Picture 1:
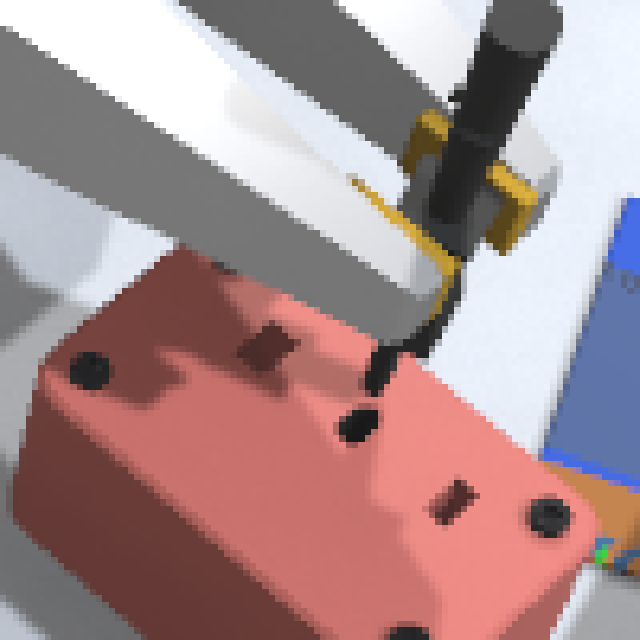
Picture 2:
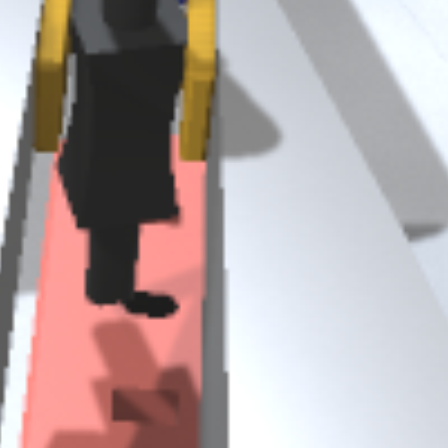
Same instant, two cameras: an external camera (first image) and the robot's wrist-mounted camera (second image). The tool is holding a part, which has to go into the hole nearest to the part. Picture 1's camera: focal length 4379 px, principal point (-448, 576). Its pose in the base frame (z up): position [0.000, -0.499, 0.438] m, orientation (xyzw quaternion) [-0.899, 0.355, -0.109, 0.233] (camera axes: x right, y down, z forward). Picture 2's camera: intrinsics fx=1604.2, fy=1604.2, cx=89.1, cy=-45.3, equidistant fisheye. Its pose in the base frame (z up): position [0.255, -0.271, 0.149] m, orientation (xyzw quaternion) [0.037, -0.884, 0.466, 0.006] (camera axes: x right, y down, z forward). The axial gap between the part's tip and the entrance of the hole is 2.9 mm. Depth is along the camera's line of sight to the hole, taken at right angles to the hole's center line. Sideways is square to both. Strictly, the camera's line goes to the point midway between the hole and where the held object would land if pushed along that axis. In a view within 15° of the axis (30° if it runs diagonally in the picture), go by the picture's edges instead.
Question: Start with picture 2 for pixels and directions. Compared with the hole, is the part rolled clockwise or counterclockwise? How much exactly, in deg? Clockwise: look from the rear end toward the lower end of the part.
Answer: Can't tell exactly from this view: probably between 2 degrees counterclockwise and 31 degrees counterclockwise. I'd look again from closer, or from another side.
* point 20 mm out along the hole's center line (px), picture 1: (394, 326)
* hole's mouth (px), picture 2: (150, 304)
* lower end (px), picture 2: (109, 295)

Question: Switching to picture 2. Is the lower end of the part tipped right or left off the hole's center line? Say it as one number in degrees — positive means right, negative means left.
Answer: 0
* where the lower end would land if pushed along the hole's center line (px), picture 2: (108, 314)

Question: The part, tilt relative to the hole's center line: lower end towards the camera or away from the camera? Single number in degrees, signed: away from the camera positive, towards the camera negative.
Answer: -1
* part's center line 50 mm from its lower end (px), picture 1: (484, 119)

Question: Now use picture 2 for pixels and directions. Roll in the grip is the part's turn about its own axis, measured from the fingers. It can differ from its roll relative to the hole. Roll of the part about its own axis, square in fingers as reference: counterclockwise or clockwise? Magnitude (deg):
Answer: Can't tell exactly from this view: probably between 8 degrees clockwise and 22 degrees counterclockwise. A closer look or another angle would help.

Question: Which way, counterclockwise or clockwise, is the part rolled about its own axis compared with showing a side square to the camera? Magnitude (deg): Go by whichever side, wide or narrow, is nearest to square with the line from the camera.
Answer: Unclear from this view: somewhere between 3 degrees counterclockwise and 33 degrees counterclockwise. I'd look again from closer, or from another side.
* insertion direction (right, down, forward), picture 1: [-0.03, 0.50, 0.87]
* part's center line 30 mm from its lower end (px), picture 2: (126, 56)
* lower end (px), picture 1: (376, 379)

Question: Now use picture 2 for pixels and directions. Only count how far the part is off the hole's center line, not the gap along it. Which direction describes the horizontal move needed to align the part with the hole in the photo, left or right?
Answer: Right
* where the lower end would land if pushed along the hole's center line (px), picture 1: (371, 393)
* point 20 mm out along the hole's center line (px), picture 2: (165, 160)
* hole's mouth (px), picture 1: (358, 424)

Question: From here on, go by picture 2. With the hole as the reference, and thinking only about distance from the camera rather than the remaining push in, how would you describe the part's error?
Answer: Closer to the camera than the target

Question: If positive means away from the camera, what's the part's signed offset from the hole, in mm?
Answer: -1.9 mm
